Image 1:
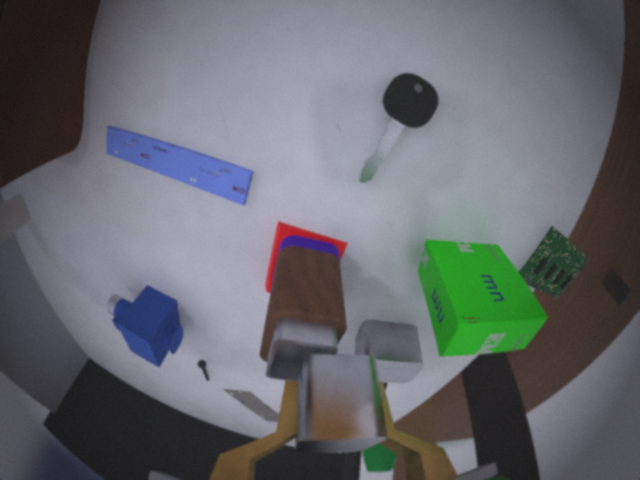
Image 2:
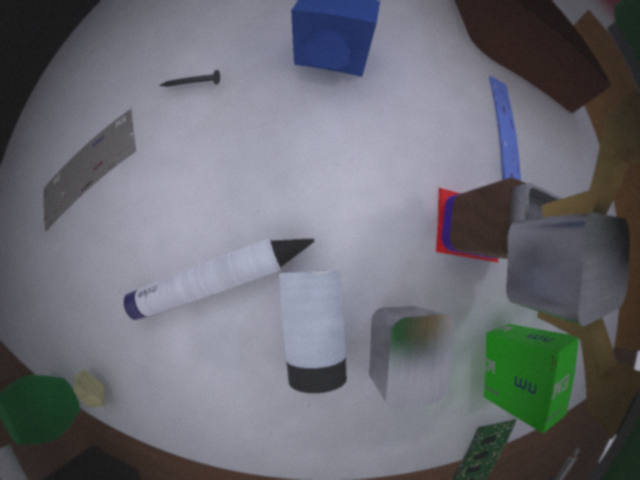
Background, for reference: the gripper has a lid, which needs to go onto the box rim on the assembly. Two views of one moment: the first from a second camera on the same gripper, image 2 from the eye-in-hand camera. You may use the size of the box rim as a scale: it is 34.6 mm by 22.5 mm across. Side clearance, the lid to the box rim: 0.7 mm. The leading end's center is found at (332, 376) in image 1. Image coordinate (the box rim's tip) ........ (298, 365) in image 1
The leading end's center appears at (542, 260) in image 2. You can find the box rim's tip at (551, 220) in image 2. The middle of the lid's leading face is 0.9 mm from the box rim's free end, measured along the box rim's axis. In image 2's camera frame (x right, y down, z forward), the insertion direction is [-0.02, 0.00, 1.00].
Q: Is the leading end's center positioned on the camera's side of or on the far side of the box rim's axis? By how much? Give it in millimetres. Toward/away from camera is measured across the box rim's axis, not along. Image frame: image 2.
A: camera's side, 7.7 mm
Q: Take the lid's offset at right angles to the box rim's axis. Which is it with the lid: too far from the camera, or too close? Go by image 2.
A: Too close to the camera, 7.7 mm.
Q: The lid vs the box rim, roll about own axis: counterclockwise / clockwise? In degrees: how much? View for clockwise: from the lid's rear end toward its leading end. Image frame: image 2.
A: counterclockwise, 9°
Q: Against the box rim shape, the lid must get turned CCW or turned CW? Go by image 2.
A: CW
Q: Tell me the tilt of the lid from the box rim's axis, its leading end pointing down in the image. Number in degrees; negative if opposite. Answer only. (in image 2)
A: 0
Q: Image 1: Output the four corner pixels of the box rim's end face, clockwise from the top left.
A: (275, 337), (340, 347), (314, 384), (264, 377)
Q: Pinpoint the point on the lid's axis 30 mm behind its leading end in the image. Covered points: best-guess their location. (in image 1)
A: (335, 446)
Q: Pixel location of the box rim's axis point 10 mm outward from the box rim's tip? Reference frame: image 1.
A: (296, 388)
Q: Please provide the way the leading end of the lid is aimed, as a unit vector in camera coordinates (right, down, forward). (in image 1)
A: [-0.01, -0.57, 0.82]
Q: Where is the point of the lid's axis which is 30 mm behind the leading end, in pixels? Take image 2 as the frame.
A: (609, 266)
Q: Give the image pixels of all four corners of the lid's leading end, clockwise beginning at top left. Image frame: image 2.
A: (506, 219), (568, 223), (565, 292), (503, 305)
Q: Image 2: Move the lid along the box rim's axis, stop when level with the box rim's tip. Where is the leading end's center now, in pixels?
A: (540, 260)
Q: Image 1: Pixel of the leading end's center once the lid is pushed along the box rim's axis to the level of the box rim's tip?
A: (332, 374)
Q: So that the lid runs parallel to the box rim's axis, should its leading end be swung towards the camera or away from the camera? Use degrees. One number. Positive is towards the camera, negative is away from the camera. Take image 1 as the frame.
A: -1
